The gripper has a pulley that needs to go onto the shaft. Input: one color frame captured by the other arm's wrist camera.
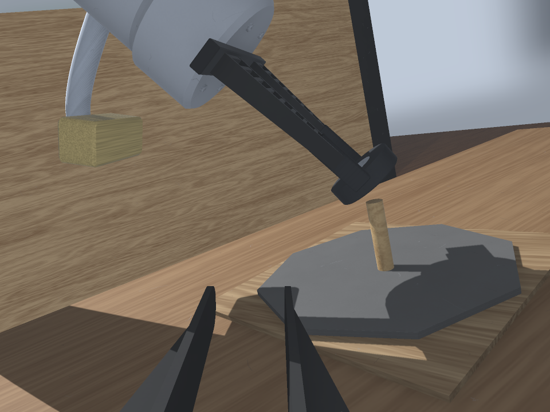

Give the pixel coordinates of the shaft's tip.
(374, 201)
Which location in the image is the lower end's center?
(370, 181)
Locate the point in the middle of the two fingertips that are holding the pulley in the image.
(360, 173)
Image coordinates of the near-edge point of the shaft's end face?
(374, 203)
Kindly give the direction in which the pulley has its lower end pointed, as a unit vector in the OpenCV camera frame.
[0.69, 0.71, 0.11]
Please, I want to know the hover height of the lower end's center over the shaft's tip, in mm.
12.6
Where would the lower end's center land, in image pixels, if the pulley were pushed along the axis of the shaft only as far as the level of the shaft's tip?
(373, 202)
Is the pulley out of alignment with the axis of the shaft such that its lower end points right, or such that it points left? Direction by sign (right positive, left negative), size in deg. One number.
31
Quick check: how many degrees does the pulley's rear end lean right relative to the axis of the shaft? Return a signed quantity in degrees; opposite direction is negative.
-31
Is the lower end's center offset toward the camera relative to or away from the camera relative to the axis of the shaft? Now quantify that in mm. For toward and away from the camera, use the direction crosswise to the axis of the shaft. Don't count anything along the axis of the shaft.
Can't tell exactly from this view: probably between 9.0 mm toward and 1.0 mm away. I'd look again from closer, or from another side.
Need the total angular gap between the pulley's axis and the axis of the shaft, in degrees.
31
